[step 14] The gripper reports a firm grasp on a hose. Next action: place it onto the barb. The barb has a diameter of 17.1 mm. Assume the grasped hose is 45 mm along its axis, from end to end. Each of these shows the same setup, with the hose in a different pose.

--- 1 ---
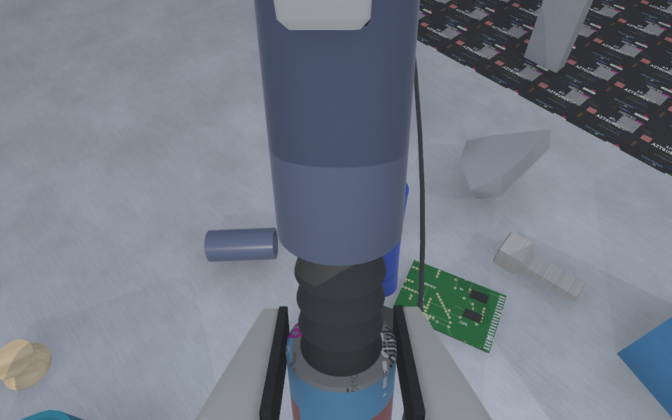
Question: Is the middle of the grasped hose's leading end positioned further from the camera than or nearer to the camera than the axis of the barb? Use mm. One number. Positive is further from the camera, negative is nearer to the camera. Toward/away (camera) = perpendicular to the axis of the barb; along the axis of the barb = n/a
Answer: 0.0

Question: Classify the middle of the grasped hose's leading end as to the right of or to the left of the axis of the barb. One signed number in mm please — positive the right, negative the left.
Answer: 0.0

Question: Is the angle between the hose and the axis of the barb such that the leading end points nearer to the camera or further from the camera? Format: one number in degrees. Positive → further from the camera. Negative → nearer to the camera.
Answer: 0

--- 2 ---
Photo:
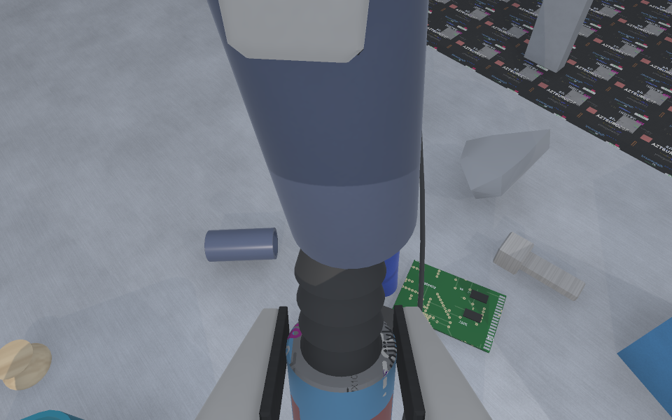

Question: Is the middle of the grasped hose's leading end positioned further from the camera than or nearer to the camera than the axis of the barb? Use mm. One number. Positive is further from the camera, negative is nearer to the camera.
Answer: -0.4

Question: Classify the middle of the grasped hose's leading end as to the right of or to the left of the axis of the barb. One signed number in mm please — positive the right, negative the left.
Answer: 2.2

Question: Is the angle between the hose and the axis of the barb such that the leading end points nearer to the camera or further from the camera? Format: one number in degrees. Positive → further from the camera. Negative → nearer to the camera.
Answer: 23

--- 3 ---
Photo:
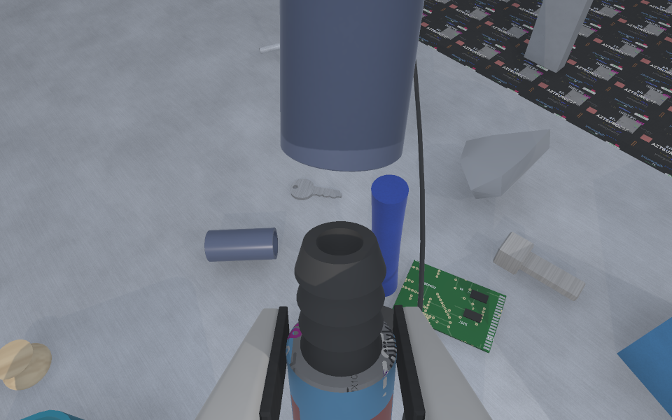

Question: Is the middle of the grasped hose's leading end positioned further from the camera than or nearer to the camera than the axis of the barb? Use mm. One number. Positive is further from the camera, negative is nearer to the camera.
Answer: 8.8

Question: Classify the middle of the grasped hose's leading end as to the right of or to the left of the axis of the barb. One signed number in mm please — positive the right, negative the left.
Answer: 0.5

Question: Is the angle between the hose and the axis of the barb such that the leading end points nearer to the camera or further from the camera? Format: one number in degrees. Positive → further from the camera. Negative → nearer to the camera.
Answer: -1
